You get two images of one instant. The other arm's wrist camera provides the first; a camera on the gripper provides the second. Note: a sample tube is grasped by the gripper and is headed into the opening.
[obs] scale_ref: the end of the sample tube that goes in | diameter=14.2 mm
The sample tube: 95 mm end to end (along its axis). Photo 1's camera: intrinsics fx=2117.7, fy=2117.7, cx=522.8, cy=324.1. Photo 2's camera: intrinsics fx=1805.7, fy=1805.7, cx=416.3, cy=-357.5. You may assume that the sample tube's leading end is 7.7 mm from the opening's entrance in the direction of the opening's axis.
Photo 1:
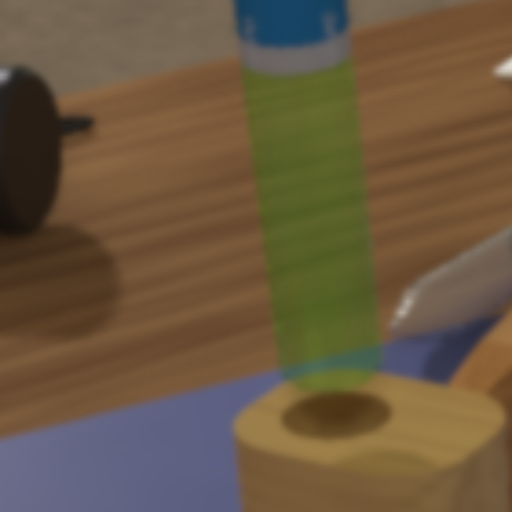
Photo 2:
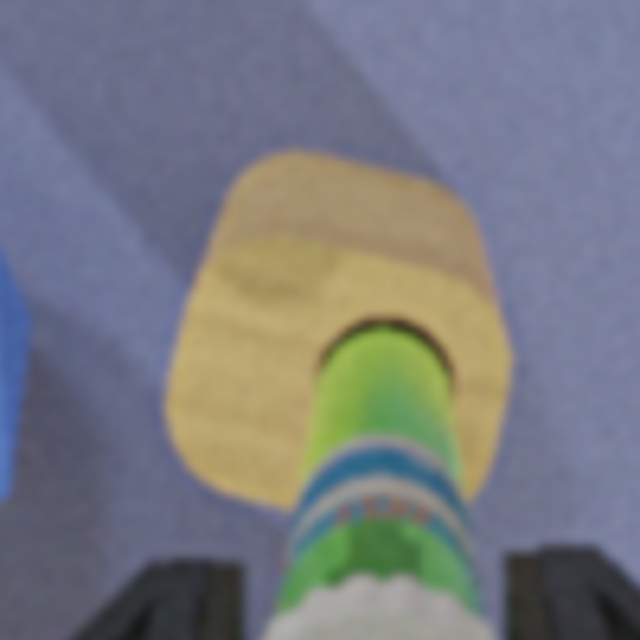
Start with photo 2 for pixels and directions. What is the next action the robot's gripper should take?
Swing the sample tube's tail end 6 deg further from the camera, pivoting on its tip. Move the sample tube 1.3 mm further from the camera. Then slide it straight in.
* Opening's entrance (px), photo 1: [336, 415]
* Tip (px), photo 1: [331, 369]
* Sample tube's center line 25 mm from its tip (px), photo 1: [313, 207]
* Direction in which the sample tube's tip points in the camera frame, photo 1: [0.05, 0.87, 0.49]
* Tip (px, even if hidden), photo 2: [382, 399]
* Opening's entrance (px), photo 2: [385, 388]
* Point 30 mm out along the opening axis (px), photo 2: [387, 491]
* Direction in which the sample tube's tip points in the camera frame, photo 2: [-0.01, 0.19, 0.98]
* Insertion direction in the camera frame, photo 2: [-0.02, 0.09, 1.00]
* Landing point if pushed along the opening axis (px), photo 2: [382, 376]
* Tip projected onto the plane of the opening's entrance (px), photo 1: [335, 419]
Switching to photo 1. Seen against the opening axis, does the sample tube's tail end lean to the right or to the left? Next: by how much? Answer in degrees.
2 deg left
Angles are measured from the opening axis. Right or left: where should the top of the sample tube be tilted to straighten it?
right
